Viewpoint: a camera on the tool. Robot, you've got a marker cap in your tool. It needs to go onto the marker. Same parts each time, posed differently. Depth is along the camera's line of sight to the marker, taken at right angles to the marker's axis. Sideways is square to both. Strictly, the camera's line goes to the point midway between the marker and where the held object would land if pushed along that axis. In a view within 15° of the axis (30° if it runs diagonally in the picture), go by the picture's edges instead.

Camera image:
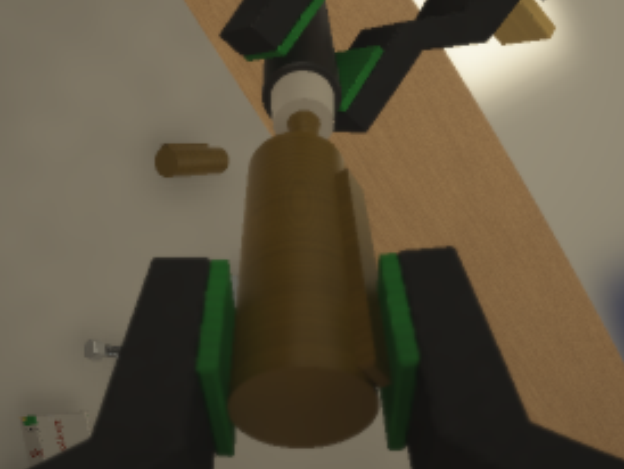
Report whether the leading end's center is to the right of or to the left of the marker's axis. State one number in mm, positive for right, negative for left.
-1.8
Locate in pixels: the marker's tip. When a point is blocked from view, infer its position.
(304, 144)
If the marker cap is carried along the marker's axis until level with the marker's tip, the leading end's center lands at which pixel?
(295, 144)
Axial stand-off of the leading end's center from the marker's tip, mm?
9.8 mm

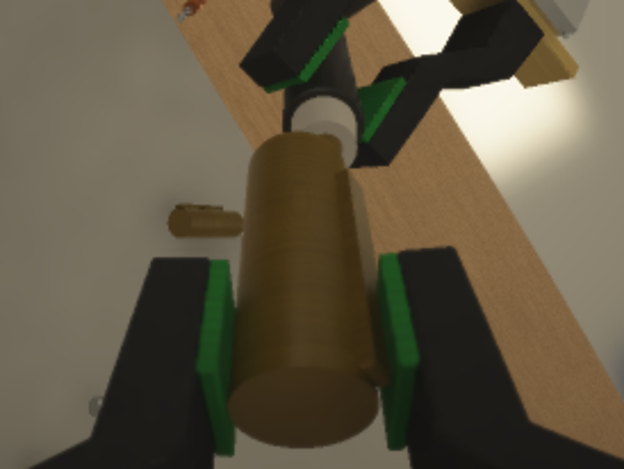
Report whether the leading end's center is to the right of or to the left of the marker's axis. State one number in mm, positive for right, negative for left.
-5.8
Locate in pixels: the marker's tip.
(326, 166)
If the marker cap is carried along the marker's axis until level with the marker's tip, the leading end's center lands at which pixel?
(297, 164)
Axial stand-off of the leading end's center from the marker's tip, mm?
3.2 mm

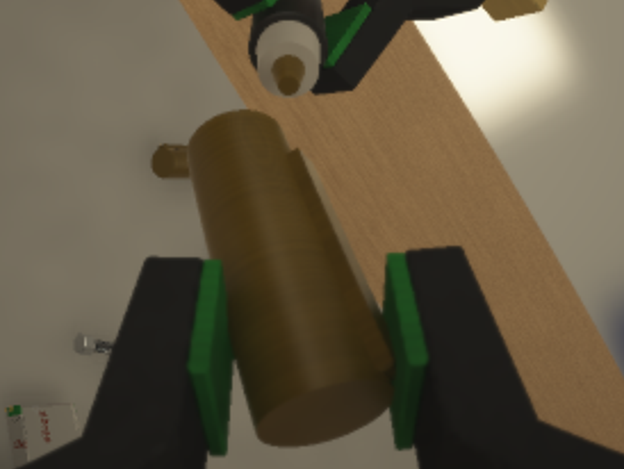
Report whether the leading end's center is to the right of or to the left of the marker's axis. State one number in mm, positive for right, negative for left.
-9.3
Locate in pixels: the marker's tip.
(288, 85)
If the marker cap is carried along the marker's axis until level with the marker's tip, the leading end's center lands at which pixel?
(241, 109)
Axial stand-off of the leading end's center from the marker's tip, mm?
15.5 mm

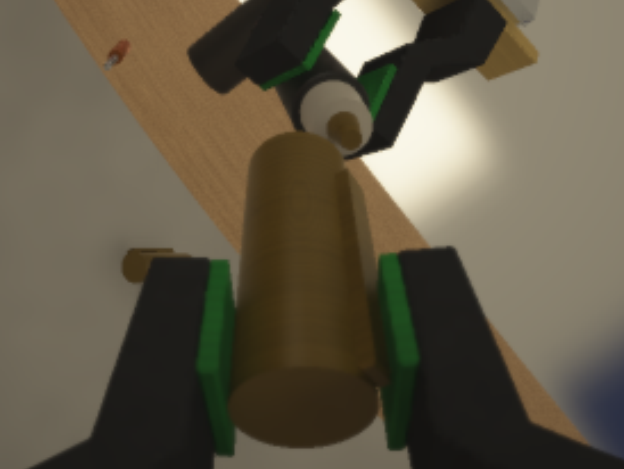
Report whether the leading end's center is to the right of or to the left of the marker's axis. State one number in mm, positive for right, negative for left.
-12.5
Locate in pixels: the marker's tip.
(351, 140)
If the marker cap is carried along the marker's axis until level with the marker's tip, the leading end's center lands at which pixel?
(292, 162)
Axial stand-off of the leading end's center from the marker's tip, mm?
5.2 mm

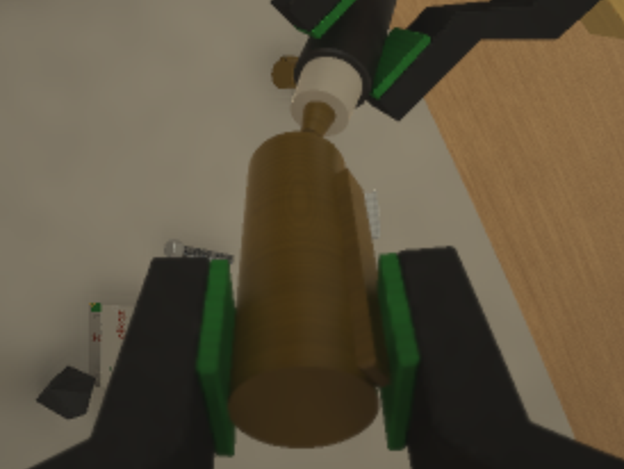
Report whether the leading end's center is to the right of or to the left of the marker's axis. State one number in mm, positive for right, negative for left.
+0.1
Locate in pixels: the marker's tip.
(310, 136)
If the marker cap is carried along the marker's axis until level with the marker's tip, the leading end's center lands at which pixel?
(313, 129)
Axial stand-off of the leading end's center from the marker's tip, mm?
12.7 mm

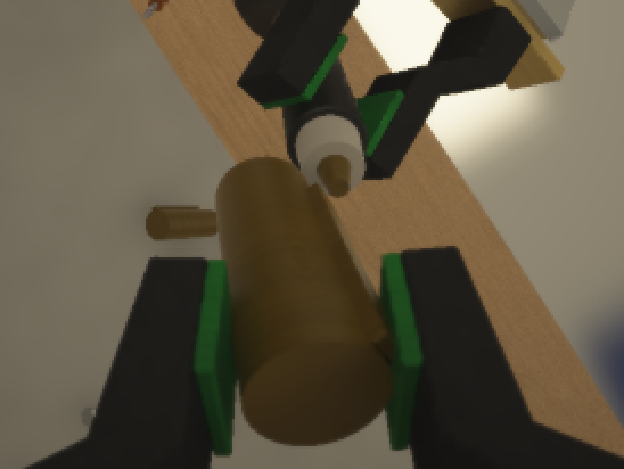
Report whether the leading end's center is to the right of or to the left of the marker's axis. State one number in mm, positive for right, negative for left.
-15.0
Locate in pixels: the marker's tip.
(338, 188)
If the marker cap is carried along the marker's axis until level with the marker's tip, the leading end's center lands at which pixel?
(262, 195)
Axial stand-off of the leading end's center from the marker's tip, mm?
1.4 mm

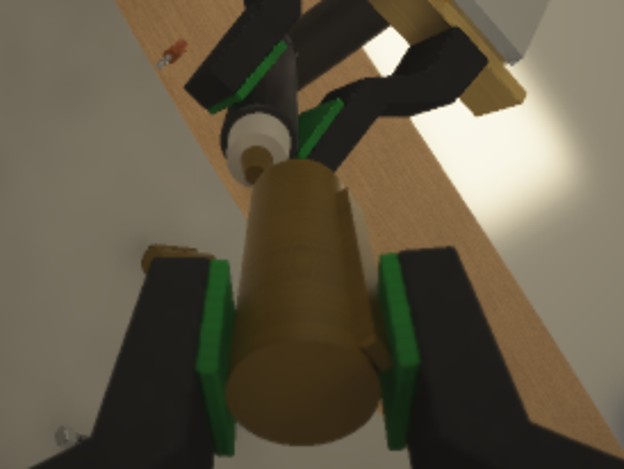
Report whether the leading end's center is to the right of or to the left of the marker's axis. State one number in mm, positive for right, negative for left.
+9.0
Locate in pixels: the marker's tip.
(254, 175)
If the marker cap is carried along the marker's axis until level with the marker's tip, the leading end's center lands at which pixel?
(298, 186)
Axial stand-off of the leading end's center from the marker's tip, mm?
7.2 mm

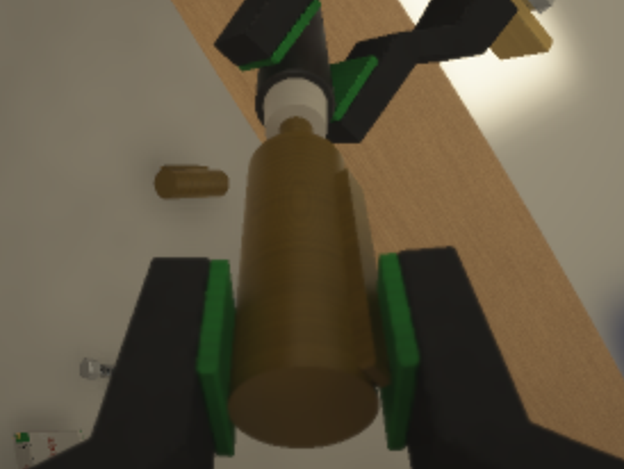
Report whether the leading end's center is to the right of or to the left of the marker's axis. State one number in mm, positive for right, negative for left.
0.0
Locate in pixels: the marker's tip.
(296, 149)
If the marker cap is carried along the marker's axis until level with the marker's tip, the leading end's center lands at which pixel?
(296, 149)
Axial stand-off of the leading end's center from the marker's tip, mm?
8.3 mm
